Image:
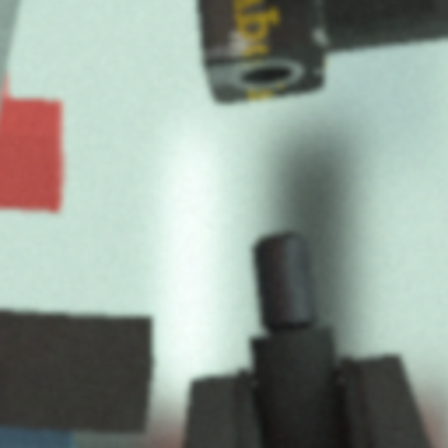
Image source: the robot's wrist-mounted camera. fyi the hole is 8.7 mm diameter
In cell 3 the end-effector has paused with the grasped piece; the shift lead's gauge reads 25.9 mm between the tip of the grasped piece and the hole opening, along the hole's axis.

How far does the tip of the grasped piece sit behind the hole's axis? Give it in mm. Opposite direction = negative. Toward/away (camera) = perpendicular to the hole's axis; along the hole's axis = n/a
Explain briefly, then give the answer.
Tip at (278, 235), hole at (266, 75)
Gap along the axis ≈ 25.9 mm
Pushed straight in, it lands at (257, 68)
Its miss has a component of 8.0 px toward the viewer
Scale that way ≈ 2.34 px/mm
Offset = 8.0 / 2.34 = 3.4 mm
Answer: -3.4
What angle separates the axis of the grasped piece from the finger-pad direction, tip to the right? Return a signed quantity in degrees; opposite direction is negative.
-1
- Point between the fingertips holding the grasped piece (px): (297, 390)
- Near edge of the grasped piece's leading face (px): (277, 232)
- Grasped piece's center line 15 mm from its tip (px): (291, 339)
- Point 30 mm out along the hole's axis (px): (291, 265)
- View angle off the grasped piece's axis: 81 degrees
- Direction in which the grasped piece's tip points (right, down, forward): [-0.10, -0.90, 0.43]
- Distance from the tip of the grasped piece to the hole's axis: 3.7 mm
